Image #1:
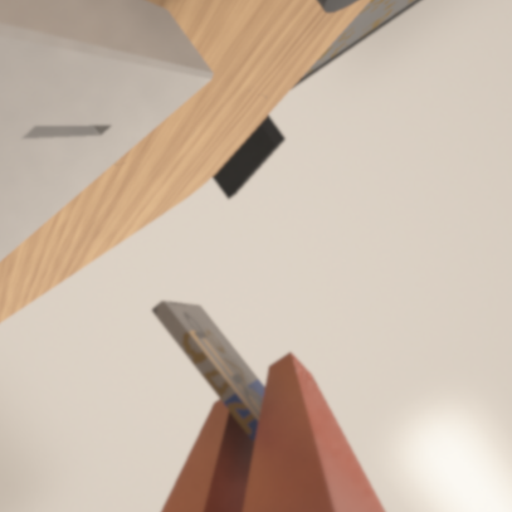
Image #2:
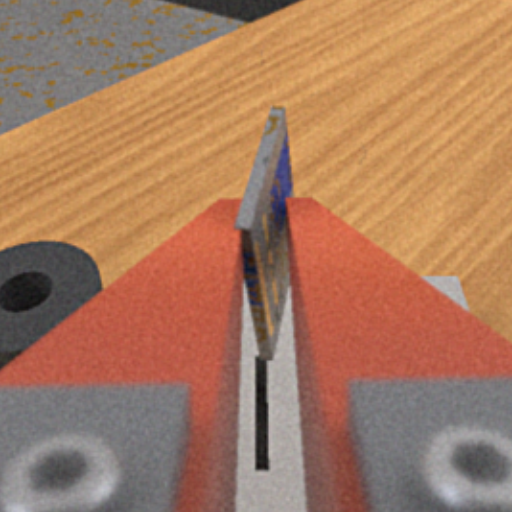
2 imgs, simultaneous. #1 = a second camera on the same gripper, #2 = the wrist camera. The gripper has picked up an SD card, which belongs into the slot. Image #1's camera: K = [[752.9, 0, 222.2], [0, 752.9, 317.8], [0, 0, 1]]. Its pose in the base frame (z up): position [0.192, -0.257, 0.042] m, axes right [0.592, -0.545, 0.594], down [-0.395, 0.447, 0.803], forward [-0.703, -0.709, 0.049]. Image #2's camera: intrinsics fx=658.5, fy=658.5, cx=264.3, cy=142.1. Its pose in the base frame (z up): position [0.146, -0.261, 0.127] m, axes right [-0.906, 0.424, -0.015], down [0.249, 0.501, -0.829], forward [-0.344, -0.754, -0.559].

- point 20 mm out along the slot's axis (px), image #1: (158, 248)
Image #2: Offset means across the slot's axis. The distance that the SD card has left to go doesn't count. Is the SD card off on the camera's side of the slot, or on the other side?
the other side
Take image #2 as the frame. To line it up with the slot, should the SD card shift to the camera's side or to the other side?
the camera's side
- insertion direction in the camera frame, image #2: [0.01, 0.83, 0.56]
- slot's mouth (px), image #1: (71, 131)
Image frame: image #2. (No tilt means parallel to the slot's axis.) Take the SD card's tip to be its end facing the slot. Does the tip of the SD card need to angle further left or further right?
Further left
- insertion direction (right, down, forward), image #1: [-0.59, -0.80, -0.05]
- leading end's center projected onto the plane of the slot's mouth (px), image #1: (59, 147)
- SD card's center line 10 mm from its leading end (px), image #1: (220, 360)
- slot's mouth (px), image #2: (261, 408)
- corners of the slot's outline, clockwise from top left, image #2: (255, 355), (267, 355), (269, 470), (254, 470)
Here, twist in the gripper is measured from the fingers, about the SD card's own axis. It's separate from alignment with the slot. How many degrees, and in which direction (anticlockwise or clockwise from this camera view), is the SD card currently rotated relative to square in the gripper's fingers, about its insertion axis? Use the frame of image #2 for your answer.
12.6°, clockwise
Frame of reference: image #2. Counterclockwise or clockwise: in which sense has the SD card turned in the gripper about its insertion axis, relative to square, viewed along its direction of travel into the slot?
Clockwise
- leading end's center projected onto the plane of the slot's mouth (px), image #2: (281, 398)
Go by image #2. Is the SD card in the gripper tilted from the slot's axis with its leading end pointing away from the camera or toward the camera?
away
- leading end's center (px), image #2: (280, 296)
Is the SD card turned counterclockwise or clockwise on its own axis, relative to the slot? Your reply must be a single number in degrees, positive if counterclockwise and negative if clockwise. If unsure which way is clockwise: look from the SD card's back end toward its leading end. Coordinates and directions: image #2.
-12.9
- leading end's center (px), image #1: (177, 306)
